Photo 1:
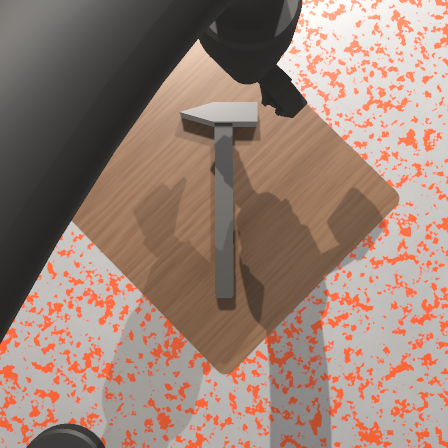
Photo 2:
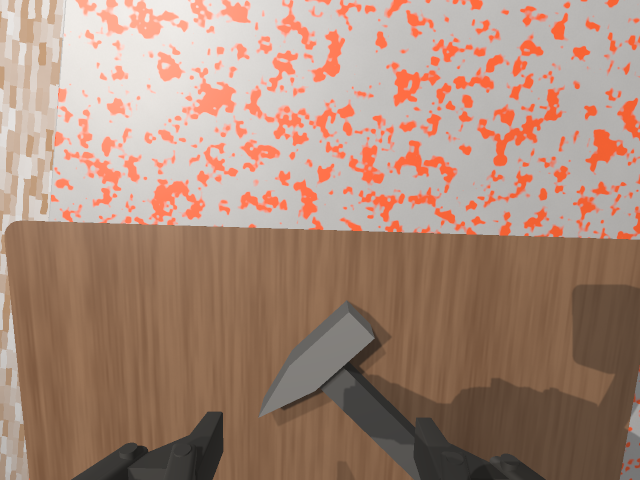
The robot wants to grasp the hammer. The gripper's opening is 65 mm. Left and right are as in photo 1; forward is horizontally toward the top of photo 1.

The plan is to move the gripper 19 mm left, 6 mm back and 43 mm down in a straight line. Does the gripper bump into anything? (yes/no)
no
